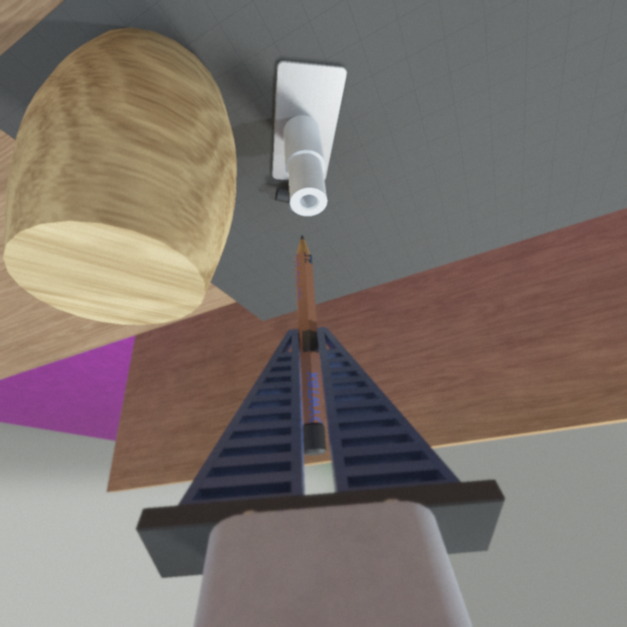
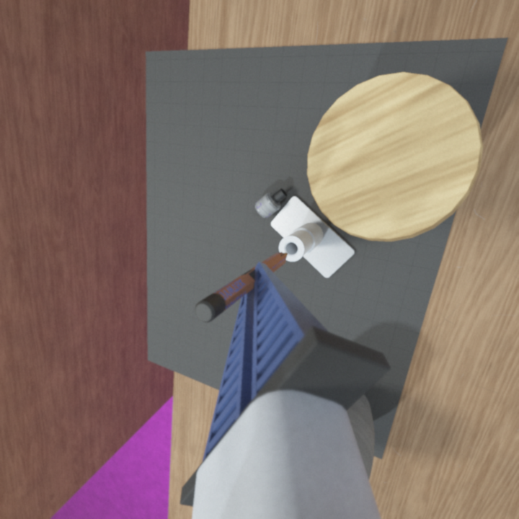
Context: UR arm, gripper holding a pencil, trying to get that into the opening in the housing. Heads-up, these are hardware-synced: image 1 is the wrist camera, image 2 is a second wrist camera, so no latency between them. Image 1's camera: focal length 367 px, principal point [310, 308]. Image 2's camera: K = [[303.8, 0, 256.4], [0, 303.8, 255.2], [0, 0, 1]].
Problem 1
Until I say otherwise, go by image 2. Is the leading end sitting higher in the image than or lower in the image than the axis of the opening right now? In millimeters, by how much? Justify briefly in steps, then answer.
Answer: Leading end at [287, 253], opening at [291, 248]
Gap along the axis ≈ 28.6 mm
Pushed straight in, it lands at [297, 245]
Its miss has a component of 3.6 px toward the top of the picture
Scale that way ≈ 1.15 px/mm
Offset = 3.6 / 1.15 = 3.1 mm
=> 3.1 mm higher
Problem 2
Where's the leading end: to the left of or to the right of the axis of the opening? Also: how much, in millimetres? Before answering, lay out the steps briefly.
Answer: Leading end at [287, 253], opening at [291, 248]
Gap along the axis ≈ 28.6 mm
Pushed straight in, it lands at [297, 245]
Its miss has a component of 6.3 px right
Scale that way ≈ 1.14 px/mm
Offset = 6.3 / 1.14 = 5.5 mm
=> 5.5 mm right
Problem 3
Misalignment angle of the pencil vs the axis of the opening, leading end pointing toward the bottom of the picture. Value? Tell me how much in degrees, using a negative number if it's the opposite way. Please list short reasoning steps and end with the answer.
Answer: Leading end at [287, 253]
50 mm back along its center line: [262, 270]
If it were straight, that would be at [261, 271]
The difference has a component of 1.1 px toward the top of the picture
At about 1.55 px/mm, that's 1.1 / 1.55 = 0.7 mm
Its back end leans asin(0.7 / 50) = 1° that way, so its leading end points toward the bottom of the picture
=> 1
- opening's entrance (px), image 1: [308, 202]
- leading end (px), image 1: [302, 235]
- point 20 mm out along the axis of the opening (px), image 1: [311, 227]
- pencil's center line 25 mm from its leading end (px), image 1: [304, 271]
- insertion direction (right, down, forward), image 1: [-0.07, -0.86, 0.50]
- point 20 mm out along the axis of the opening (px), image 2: [283, 254]
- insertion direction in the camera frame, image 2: [0.40, -0.23, 0.89]
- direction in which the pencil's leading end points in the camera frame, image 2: [0.39, -0.22, 0.89]
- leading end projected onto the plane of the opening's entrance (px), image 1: [299, 199]
